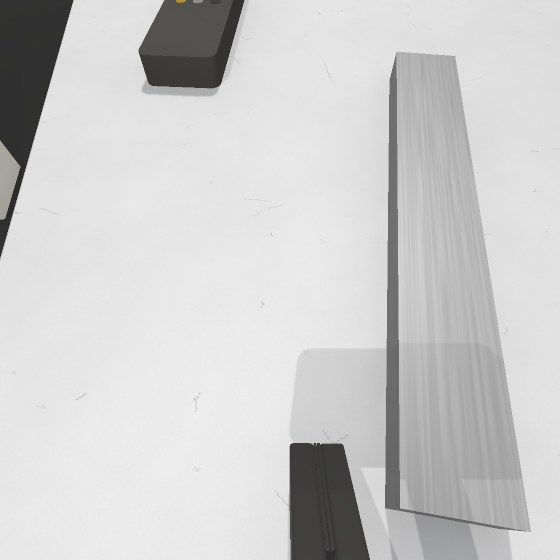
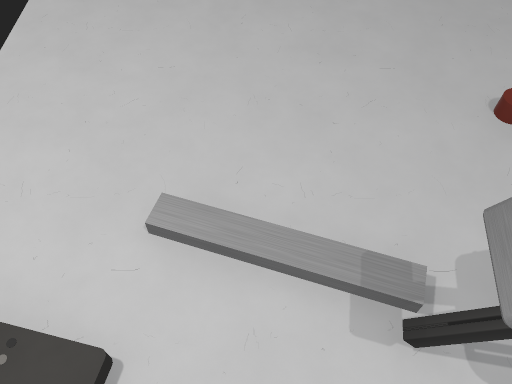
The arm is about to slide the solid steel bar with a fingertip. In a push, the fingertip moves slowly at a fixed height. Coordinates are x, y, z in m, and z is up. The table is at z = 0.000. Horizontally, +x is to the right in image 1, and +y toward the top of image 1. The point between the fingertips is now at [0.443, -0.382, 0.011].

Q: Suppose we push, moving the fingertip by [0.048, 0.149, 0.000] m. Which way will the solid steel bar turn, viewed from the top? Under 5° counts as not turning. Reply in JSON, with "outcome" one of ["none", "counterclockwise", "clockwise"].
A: {"outcome": "none"}
